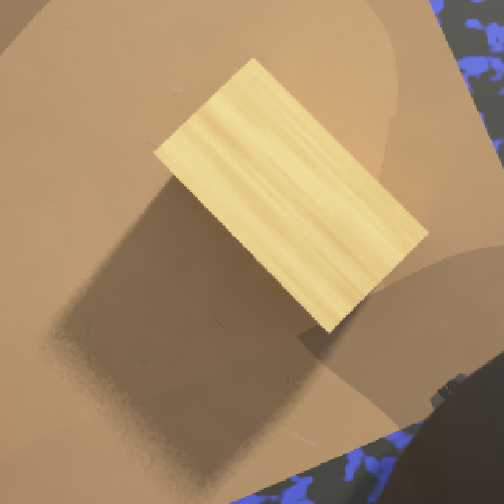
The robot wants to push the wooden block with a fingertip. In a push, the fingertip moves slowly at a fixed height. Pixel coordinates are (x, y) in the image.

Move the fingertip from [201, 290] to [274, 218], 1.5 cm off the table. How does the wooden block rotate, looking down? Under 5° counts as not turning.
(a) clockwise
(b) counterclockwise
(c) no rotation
c
